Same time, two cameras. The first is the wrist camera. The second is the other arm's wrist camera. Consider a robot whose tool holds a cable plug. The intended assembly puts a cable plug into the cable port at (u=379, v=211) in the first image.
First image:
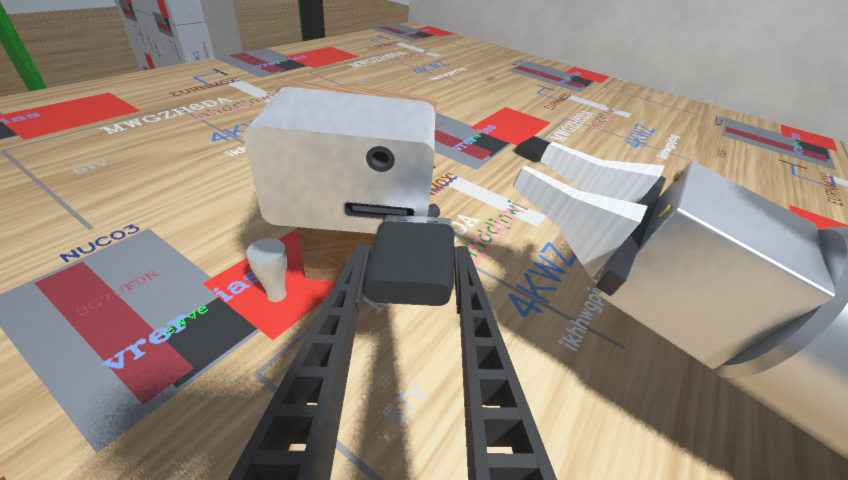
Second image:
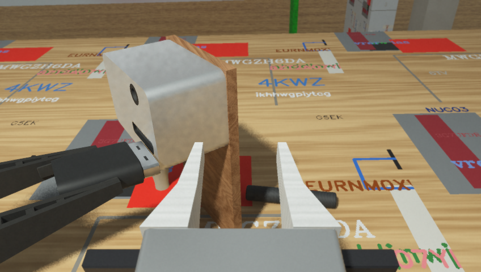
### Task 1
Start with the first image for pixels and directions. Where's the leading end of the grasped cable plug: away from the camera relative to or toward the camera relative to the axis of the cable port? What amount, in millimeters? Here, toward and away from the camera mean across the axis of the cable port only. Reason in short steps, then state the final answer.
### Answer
The first image: leading end at (417, 222), cable port at (379, 211)
The second image: leading end at (150, 156), cable port at (142, 137)
Let g be the gap along the axis, d the offset away from the first image's camera, and s the offset to the right in the first image
s ≈ 16.5 mm
In the first image it looks 1.2 mm out along the axis: 0.6 g + 0.8 d - 0.07 s = 1.2
In the second image it looks -0.4 mm out along the axis: 0.97 g + 0.13 d - 0.19 s = -0.4
Solving: g = 2.7 mm, d = 0.9 mm
=> 0.9 mm away
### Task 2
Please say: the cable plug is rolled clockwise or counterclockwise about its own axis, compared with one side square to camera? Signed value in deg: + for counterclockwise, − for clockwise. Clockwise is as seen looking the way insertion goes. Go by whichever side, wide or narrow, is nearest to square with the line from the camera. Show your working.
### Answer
Across its leading end, its midline runs from (384, 220) to (451, 223)
Square to the camera, that would run from (384, 217) to (451, 227)
So it's rolled about 7° counterclockwise
=> 7
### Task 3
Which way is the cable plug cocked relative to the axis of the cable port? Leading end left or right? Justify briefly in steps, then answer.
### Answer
Leading end at (417, 222)
30 mm back along its center line: (410, 269)
If it were straight, that would be at (415, 273)
The difference has a component of 4.9 px left
At about 2.79 px/mm, that's 4.9 / 2.79 = 1.8 mm
Its rear end leans asin(1.8 / 30) = 3° that way, so its leading end points right
=> right
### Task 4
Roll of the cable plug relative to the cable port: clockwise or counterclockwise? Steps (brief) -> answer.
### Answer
Across its leading end, its midline runs from (384, 220) to (451, 223)
Matched to the cable port, that would run from (384, 218) to (451, 226)
So it's rolled about 5° counterclockwise
=> counterclockwise
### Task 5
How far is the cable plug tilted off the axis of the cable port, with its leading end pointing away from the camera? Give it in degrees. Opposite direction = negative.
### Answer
3
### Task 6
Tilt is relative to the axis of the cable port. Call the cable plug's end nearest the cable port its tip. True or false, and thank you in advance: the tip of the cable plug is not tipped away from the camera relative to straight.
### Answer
False
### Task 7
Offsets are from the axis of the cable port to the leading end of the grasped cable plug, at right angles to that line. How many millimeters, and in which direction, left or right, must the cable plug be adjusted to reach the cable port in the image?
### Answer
16.5 mm, left
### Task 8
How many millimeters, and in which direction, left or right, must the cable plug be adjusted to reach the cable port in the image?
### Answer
16.5 mm, left
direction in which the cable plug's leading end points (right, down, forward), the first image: [0.06, -0.61, 0.79]
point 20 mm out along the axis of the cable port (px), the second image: (104, 150)
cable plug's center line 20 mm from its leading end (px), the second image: (108, 167)
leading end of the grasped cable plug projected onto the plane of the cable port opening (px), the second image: (155, 154)
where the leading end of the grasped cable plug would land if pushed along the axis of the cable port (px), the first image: (418, 218)
